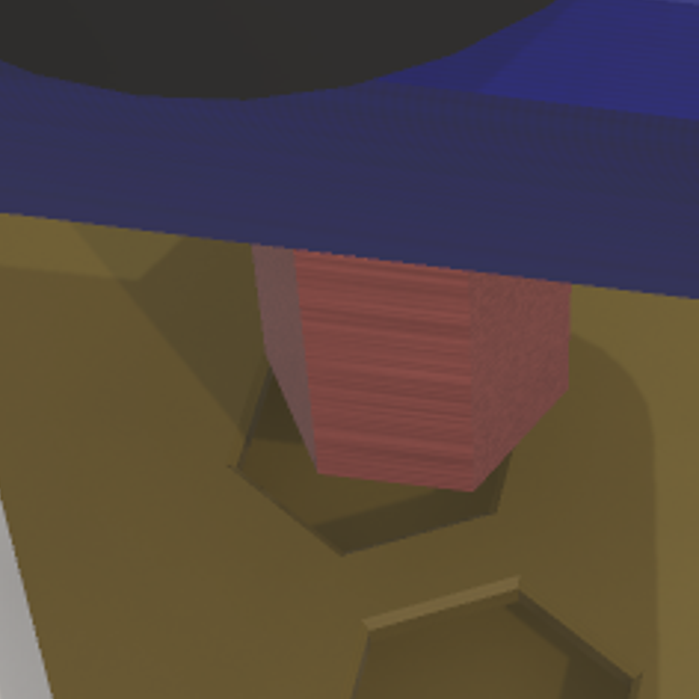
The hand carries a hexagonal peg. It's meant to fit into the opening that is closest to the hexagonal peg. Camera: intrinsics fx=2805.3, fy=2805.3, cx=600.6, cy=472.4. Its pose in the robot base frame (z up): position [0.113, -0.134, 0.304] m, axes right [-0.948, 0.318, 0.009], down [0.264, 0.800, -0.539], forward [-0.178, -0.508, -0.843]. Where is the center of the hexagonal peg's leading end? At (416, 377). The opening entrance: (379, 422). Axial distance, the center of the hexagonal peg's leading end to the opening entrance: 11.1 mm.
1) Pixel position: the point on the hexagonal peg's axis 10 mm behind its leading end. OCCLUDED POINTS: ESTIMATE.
(414, 325)
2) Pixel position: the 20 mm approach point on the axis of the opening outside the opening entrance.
(368, 319)
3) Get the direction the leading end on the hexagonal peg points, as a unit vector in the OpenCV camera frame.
[-0.03, 0.53, 0.85]
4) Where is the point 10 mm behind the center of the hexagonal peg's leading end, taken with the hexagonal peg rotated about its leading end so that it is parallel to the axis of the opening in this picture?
(412, 324)
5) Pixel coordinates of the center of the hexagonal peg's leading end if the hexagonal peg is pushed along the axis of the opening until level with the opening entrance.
(421, 433)
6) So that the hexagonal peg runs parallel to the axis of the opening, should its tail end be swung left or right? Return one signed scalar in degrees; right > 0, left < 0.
-1
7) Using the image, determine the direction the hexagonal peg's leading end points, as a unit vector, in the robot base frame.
[0.01, -0.02, -1.00]
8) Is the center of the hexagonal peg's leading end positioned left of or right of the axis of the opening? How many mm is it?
4.6 mm right
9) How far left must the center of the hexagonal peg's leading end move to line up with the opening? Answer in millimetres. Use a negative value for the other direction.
4.6
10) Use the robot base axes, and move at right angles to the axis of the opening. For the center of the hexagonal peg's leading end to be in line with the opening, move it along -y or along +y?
-y
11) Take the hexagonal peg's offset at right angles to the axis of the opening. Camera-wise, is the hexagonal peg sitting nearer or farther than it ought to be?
nearer
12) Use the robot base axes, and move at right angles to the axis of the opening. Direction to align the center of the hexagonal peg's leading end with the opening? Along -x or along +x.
+x
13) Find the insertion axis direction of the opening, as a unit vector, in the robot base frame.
[0.00, 0.00, -1.00]
